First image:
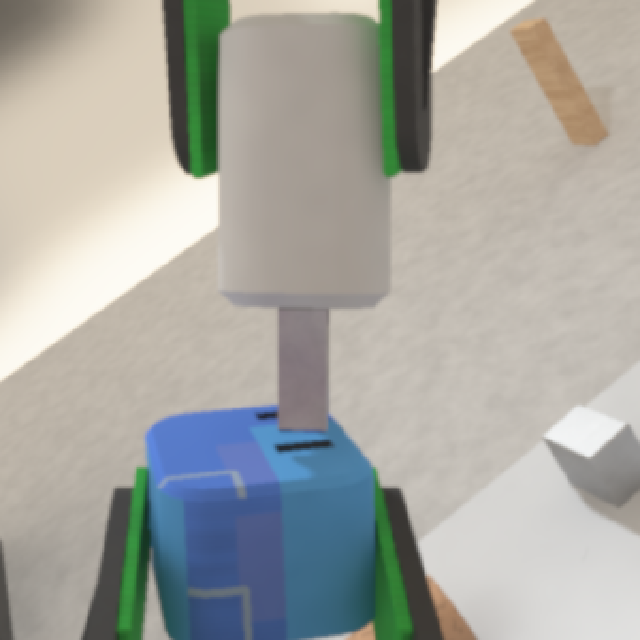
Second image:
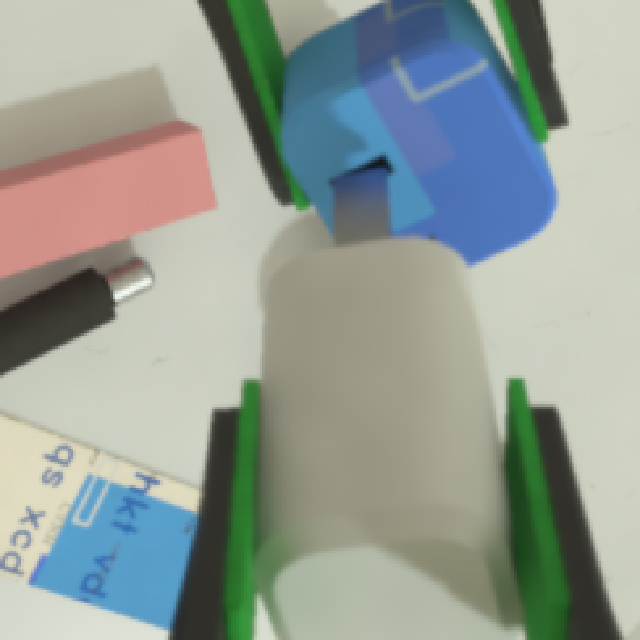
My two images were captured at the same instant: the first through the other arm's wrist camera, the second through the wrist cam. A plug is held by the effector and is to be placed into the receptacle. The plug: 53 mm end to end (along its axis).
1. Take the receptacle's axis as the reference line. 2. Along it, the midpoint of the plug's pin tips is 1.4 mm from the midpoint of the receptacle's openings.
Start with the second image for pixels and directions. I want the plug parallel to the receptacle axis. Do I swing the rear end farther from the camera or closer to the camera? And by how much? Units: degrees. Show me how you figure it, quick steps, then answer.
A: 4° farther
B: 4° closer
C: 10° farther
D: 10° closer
Leading end at (371, 216)
50 mm back along its center line: (389, 582)
If it were straight, that would be at (387, 513)
The difference has a component of 75.4 px farther from the camera
At about 8.87 px/mm, that's 75.4 / 8.87 = 8.5 mm
Its rear end leans asin(8.5 / 50) = 10° that way, so its leading end points closer to the camera
Final answer: D

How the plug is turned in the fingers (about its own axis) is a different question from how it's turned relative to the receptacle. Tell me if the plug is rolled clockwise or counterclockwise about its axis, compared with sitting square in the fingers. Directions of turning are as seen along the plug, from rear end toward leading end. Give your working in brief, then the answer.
Across its leading end, its midline runs from (345, 220) to (397, 211)
Square in the fingers, that would run from (344, 216) to (397, 215)
So it's rolled about 12° counterclockwise
Final answer: counterclockwise

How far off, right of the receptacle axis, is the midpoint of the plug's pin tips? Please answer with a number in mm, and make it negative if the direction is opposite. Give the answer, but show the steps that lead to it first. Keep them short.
Leading end at (371, 216), receptacle at (386, 217)
Gap along the axis ≈ 1.4 mm
Pushed straight in, it lands at (371, 210)
Its miss has a component of 15.2 px left
Scale that way ≈ 8.3 px/mm
Offset = 15.2 / 8.3 = 1.8 mm
Final answer: -1.8

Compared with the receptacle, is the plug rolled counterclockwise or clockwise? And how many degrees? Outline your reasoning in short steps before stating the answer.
Across its leading end, its midline runs from (345, 220) to (397, 211)
Matched to the receptacle, that would run from (348, 225) to (394, 206)
So it's rolled about 16° clockwise
Final answer: clockwise, 16°

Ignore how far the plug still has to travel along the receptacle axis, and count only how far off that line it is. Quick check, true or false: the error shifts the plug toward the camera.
True

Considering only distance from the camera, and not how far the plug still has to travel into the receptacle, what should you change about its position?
Move it farther from the camera
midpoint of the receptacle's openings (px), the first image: (292, 429)
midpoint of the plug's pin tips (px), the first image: (304, 423)
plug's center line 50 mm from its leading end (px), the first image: (305, 53)
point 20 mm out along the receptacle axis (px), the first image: (287, 284)
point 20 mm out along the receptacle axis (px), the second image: (393, 313)
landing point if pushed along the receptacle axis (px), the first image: (304, 432)
